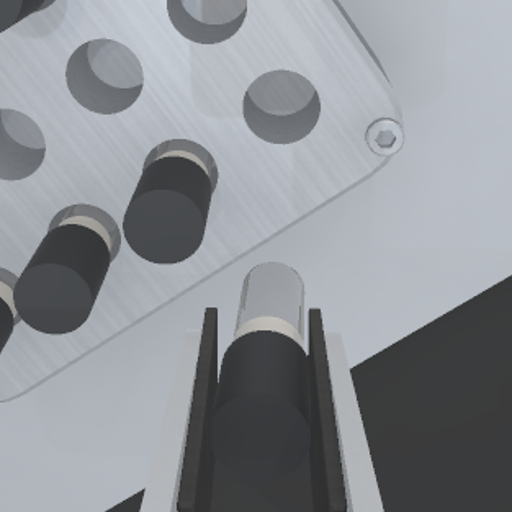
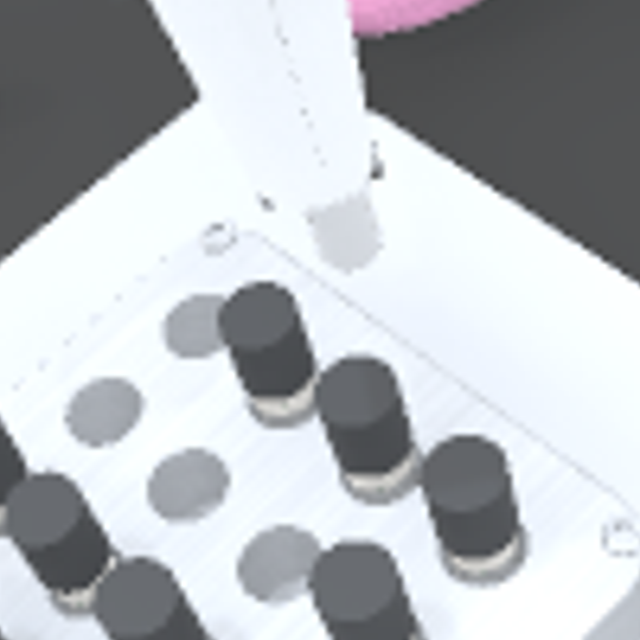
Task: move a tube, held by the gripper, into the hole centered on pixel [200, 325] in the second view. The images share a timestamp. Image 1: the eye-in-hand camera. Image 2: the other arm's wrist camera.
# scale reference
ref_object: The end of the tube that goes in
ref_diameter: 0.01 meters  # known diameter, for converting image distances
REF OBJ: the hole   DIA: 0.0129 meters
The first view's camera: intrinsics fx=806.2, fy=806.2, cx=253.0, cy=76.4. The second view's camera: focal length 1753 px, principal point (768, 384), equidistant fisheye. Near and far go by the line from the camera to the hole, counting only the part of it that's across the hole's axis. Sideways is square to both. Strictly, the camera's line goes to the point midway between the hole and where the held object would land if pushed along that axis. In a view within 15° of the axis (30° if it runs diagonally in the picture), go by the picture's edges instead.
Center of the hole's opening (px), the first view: (281, 107)
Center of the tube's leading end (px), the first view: (273, 287)
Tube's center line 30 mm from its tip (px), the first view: (262, 405)
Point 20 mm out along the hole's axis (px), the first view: (281, 149)
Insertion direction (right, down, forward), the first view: [0.03, -0.26, 0.96]
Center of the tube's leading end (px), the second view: (350, 246)
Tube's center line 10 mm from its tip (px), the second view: (337, 207)
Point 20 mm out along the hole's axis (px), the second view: (168, 246)
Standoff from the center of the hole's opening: 11 mm
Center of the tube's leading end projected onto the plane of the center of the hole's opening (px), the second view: (363, 292)
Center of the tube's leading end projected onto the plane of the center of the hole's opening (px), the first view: (274, 254)
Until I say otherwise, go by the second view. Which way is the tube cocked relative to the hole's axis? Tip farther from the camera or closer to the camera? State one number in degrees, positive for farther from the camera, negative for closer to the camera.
2
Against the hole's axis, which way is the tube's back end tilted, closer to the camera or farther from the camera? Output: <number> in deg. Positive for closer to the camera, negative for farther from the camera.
2
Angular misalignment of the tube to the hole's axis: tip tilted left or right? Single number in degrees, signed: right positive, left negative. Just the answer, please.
2
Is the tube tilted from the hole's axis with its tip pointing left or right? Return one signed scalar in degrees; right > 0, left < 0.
2
